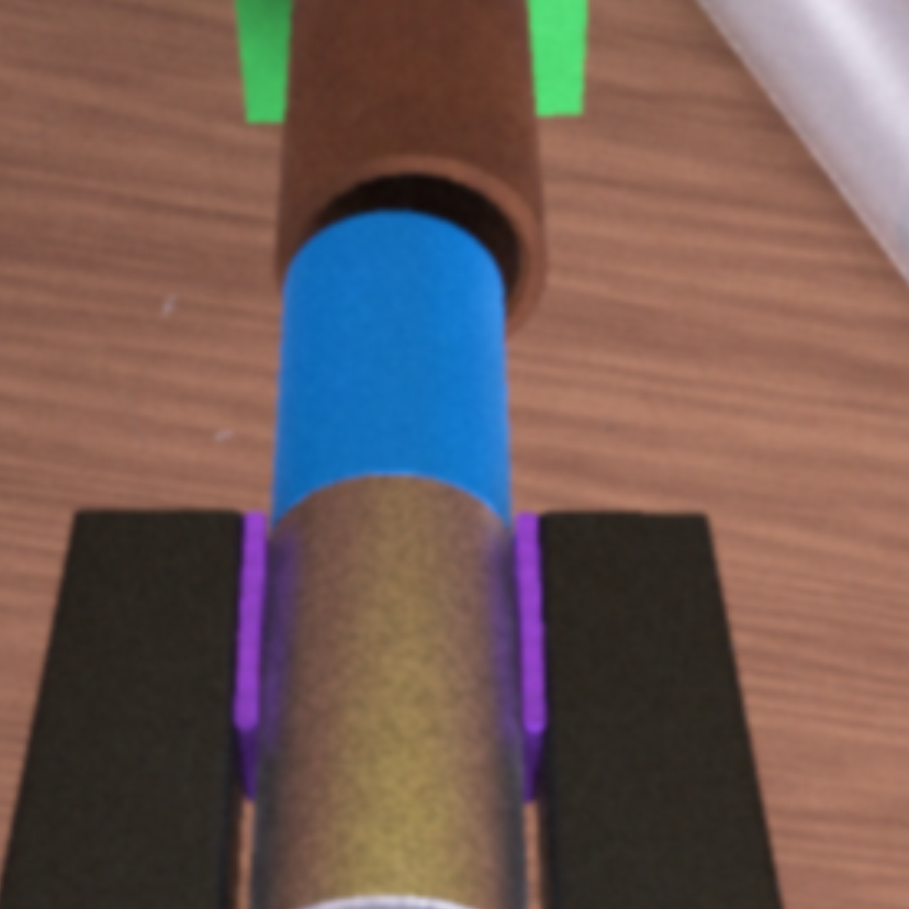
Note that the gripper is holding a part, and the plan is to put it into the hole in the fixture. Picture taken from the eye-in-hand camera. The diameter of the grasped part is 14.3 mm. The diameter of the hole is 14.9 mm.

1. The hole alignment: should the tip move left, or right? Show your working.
Tip at (393, 293), hole at (411, 269)
Gap along the axis ≈ 4.6 mm
Pushed straight in, it lands at (393, 248)
Its miss has a component of 18.0 px left
Scale that way ≈ 14.86 px/mm
Offset = 18.0 / 14.86 = 1.2 mm
=> Right
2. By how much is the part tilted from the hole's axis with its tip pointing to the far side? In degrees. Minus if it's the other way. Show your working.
If it were straight, the part would be seen about 40° from end-on
It's seen about 42° from end-on
Its rear end leans 42 - 40 = 2° to the far side, so its tip points to the near side
=> -2
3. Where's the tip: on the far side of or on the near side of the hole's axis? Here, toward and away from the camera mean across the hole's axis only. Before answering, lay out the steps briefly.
Tip at (393, 293), hole at (411, 269)
Gap along the axis ≈ 4.6 mm
Pushed straight in, it lands at (393, 248)
Its miss has a component of 20.6 px to the near side
Scale that way ≈ 11.76 px/mm
Offset = 20.6 / 11.76 = 1.8 mm
=> Near side
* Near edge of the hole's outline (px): (411, 178)
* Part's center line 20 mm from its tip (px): (391, 523)
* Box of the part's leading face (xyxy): [284, 208, 501, 372]
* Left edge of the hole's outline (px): (301, 269)
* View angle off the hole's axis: 39°
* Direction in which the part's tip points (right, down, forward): [0.01, -0.79, 0.62]
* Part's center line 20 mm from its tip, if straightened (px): (391, 515)
